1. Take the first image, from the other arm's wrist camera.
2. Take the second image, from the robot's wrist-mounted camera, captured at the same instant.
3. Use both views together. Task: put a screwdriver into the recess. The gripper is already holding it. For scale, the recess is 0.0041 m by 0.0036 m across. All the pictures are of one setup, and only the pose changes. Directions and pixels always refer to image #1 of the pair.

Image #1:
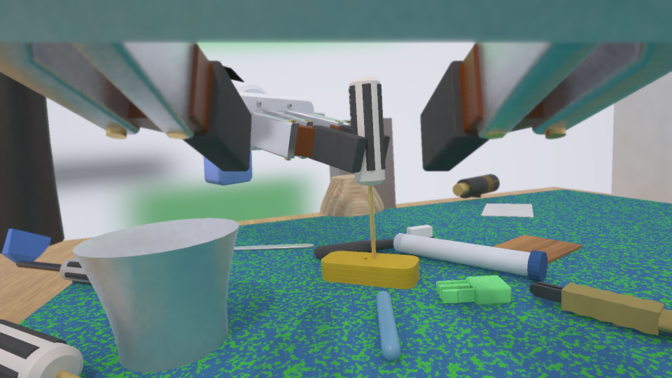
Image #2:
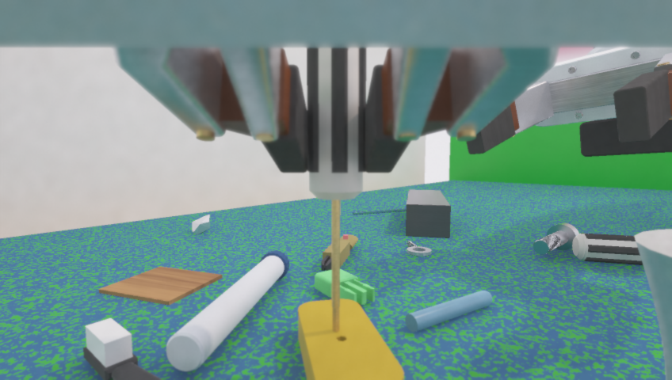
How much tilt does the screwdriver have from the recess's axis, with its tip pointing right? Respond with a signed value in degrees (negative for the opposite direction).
0.0
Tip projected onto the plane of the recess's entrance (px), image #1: (374, 258)
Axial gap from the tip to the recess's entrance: 0.1 mm

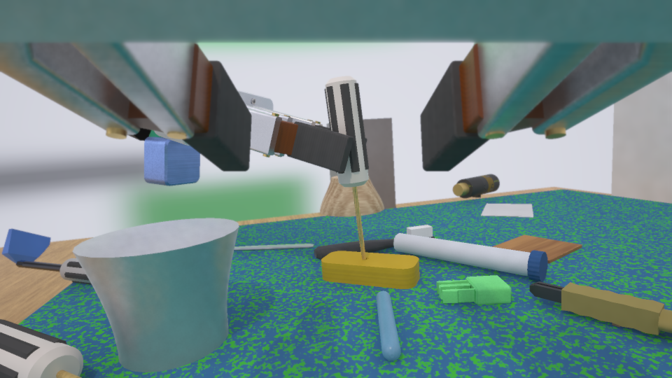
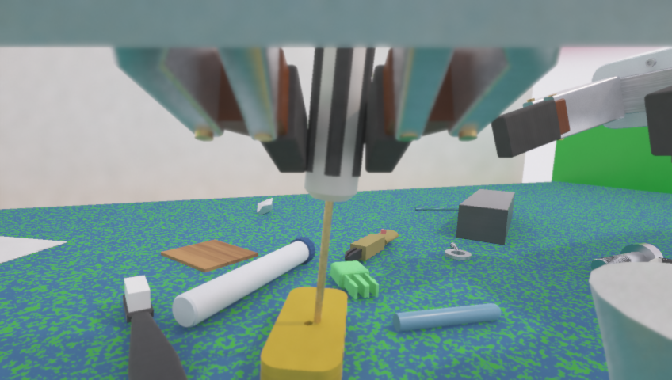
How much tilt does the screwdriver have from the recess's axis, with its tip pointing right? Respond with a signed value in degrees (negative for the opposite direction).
3.9
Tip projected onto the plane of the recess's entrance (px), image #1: (364, 260)
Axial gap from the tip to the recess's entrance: 0.8 mm

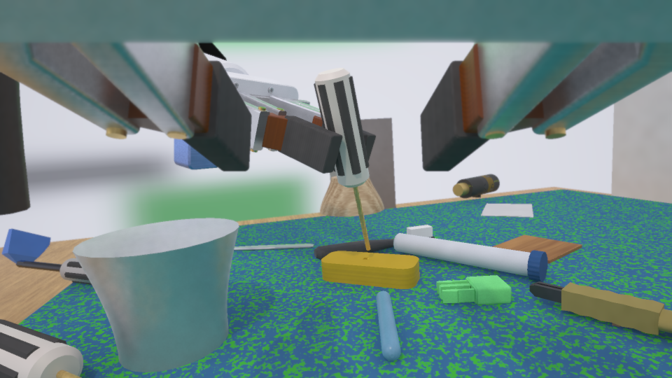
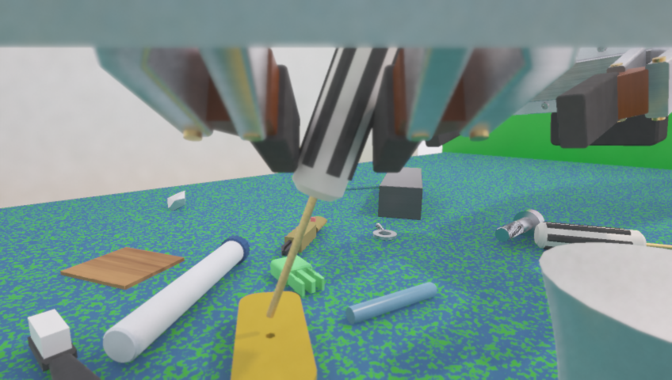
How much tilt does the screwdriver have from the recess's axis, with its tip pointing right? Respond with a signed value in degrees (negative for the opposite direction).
7.2
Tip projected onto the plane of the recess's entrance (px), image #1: (369, 258)
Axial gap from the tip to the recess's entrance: 6.8 mm

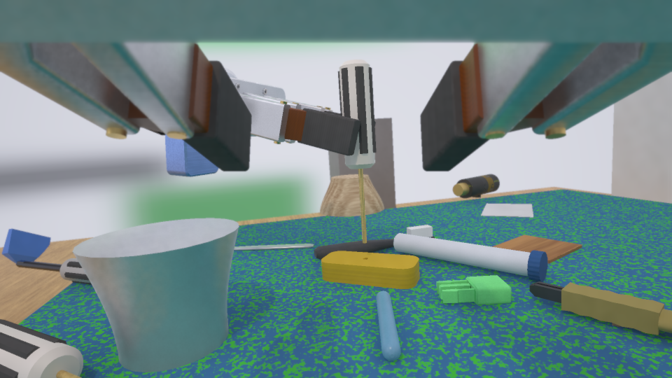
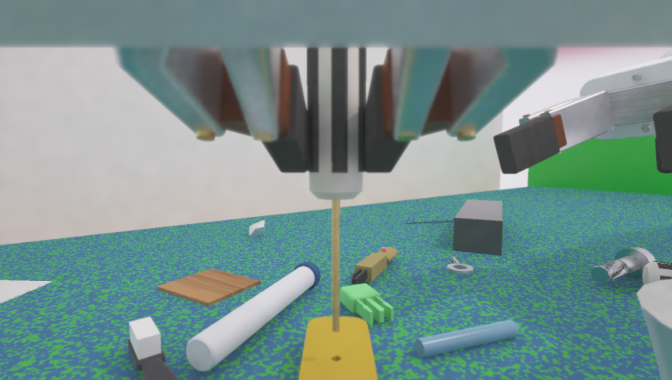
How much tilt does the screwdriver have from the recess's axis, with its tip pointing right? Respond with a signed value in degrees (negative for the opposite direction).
0.0
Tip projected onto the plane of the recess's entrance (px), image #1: (365, 258)
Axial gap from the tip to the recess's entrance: 11.5 mm

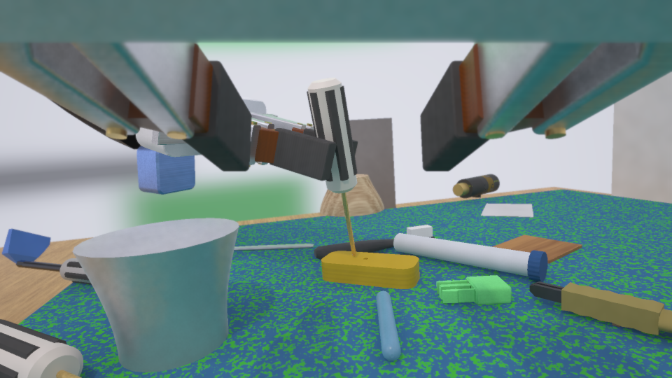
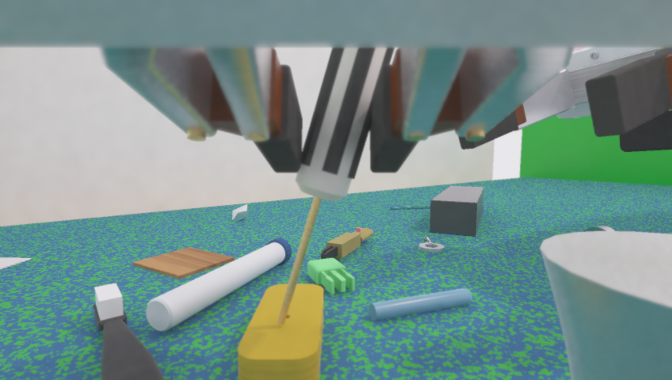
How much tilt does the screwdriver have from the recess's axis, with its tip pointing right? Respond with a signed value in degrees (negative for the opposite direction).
5.2
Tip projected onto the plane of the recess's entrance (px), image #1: (354, 257)
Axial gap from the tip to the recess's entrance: 1.5 mm
